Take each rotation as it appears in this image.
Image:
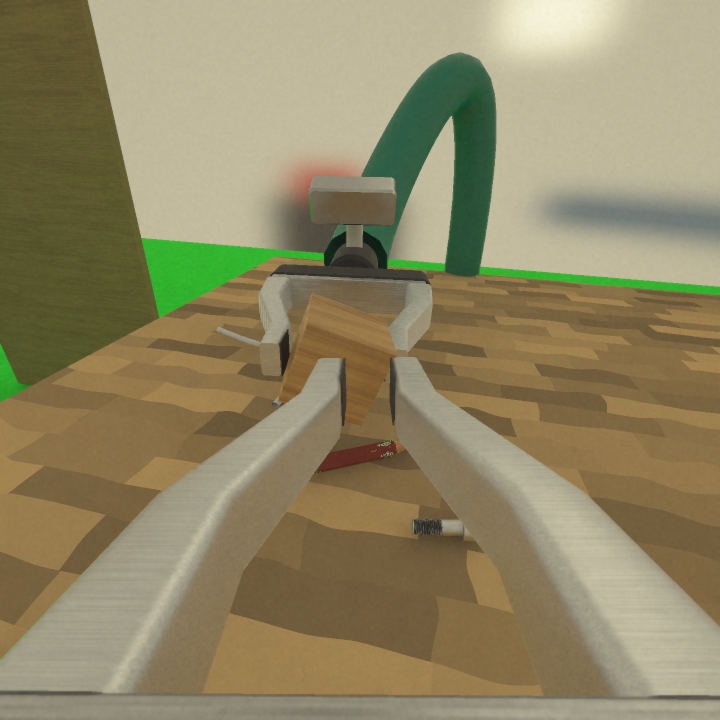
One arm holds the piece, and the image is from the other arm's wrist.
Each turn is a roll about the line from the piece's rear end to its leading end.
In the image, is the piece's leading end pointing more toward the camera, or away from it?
toward

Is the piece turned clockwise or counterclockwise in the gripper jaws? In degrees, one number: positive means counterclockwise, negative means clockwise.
-21

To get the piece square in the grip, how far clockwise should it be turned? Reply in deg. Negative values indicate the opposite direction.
-21
